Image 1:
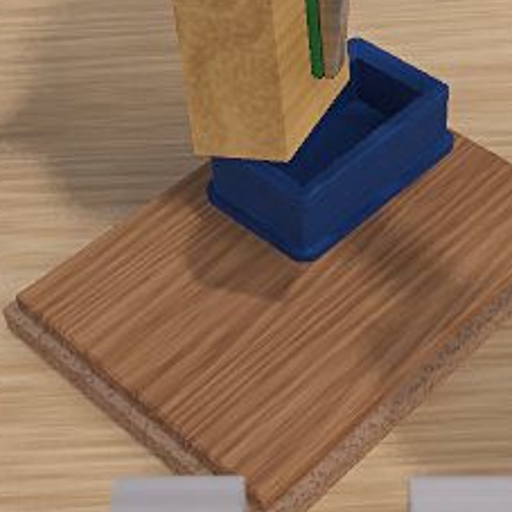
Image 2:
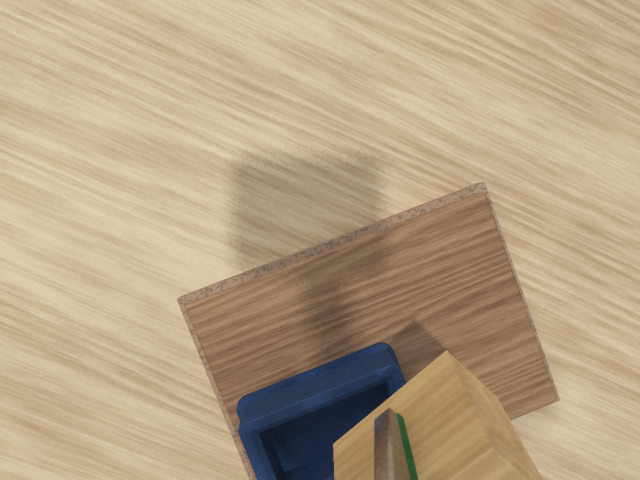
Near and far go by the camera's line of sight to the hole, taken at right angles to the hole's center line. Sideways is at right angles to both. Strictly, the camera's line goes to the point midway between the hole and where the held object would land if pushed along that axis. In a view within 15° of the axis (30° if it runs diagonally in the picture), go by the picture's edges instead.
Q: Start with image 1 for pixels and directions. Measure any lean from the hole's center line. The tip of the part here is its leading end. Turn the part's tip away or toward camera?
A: away

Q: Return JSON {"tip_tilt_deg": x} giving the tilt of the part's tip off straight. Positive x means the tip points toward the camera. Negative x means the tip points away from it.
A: {"tip_tilt_deg": 16}

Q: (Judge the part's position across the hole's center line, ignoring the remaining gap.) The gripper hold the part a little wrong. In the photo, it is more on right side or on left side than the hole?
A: Left side

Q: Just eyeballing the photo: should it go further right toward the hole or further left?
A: It should go further right.

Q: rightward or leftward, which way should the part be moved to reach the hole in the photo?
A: rightward

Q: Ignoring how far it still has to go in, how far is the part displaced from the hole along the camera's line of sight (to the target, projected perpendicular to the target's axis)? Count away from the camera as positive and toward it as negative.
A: -19.8 mm

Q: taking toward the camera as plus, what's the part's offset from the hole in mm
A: +19.8 mm

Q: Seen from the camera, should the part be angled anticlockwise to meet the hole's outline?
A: No

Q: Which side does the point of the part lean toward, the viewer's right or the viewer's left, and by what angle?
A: The viewer's right, 3°
